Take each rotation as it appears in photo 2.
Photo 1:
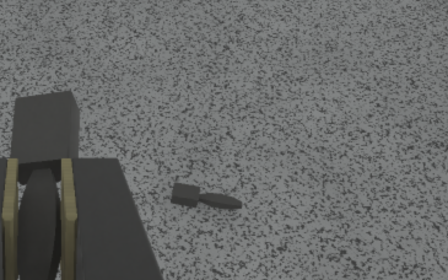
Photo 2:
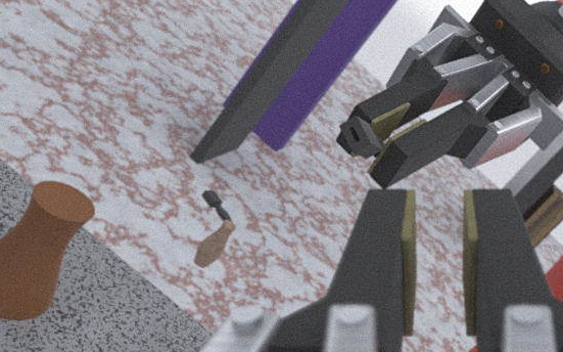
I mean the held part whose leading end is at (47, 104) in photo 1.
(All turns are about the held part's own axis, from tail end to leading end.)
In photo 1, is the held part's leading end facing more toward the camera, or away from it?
away

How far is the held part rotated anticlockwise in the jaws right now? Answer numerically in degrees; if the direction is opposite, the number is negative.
-16

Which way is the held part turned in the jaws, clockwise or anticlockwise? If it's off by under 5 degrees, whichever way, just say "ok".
clockwise
